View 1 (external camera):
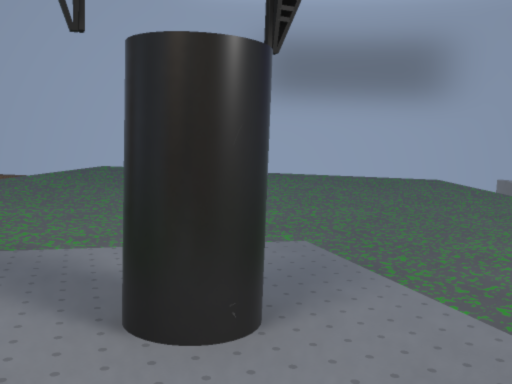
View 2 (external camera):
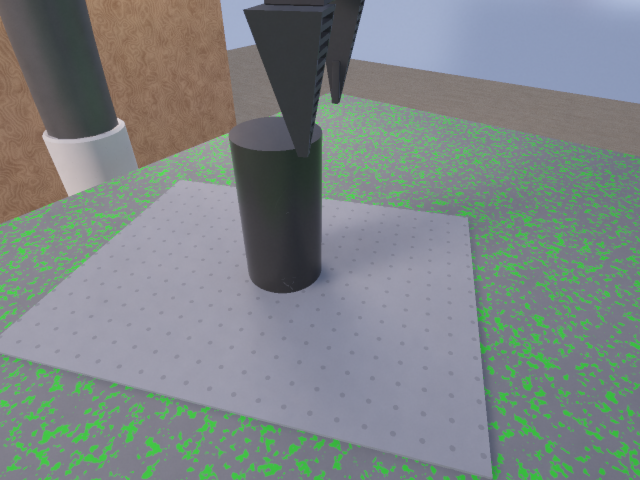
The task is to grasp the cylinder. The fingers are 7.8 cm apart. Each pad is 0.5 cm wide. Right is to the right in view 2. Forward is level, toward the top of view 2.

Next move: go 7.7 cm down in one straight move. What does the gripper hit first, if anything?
The cylinder
